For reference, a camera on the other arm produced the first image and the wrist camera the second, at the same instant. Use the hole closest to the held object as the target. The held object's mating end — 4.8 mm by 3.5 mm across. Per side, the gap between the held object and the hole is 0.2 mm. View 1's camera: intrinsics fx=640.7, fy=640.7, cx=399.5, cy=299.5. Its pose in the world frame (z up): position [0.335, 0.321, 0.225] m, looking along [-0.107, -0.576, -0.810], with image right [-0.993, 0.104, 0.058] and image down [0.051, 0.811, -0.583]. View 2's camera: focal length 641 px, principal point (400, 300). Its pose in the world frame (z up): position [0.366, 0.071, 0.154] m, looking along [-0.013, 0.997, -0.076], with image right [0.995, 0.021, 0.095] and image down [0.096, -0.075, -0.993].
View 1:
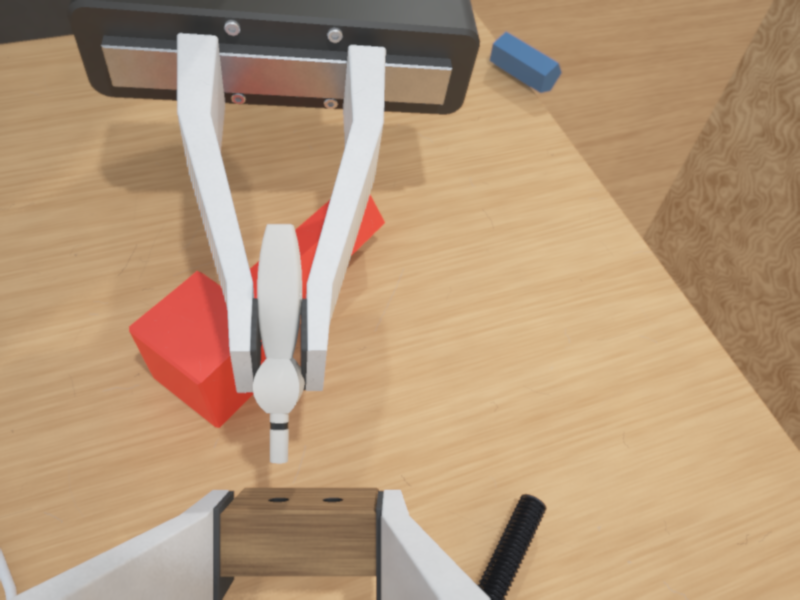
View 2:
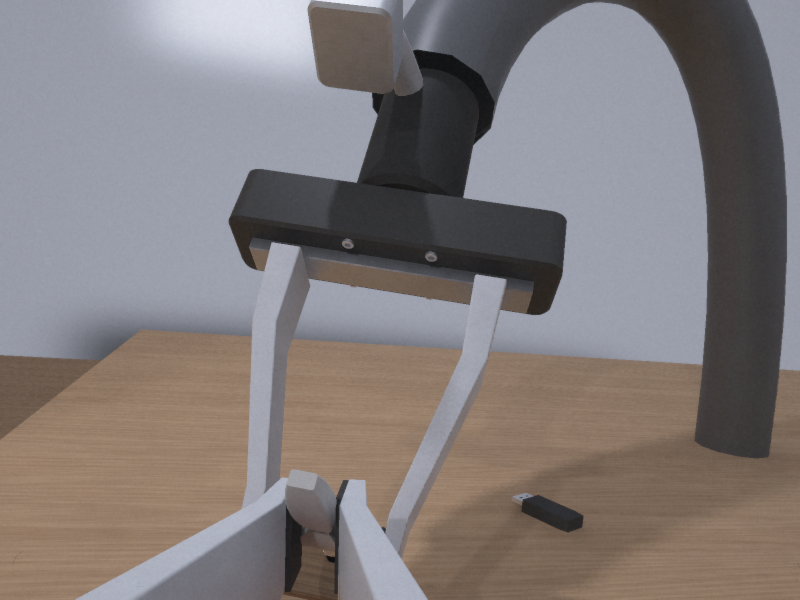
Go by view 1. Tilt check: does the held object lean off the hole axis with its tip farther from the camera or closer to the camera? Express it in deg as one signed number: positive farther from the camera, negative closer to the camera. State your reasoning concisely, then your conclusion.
If it were straight, the held object would be seen about 77° from end-on
It's seen about 73° from end-on
Its back end leans 77 - 73 = 4° closer to the camera, so its tip points farther from the camera
Answer: +4
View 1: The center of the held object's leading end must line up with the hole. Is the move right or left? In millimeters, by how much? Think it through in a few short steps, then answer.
Tip at (279, 461), hole at (278, 499)
Gap along the axis ≈ 10.0 mm
Pushed straight in, it lands at (278, 499)
Its miss has a component of 0.1 px right
Scale that way ≈ 3.91 px/mm
Offset = 0.1 / 3.91 = 0.0 mm
Answer: 0.0 mm
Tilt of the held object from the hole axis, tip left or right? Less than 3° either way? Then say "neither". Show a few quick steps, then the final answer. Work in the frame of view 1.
Tip at (279, 461)
50 mm back along its center line: (280, 269)
If it were straight, that would be at (279, 270)
The difference has a component of 0.4 px right
At about 3.92 px/mm, that's 0.4 / 3.92 = 0.1 mm
Its back end leans asin(0.1 / 50) = 0° that way
Answer: neither
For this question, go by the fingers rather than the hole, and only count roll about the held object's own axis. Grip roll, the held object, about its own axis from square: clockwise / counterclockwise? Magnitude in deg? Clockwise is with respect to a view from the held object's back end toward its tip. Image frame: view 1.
Clockwise, 9°
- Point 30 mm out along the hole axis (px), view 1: (279, 384)
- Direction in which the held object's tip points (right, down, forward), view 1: [-0.02, 1.00, 0.06]
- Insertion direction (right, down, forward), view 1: [0.00, 1.00, -0.02]
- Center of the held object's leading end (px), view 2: (331, 550)
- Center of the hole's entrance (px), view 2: (334, 555)
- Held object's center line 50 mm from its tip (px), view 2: (309, 496)
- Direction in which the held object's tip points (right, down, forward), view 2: [0.02, 0.57, 0.82]
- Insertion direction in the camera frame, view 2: [0.02, 0.51, 0.86]
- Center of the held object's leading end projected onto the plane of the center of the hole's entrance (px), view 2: (334, 555)
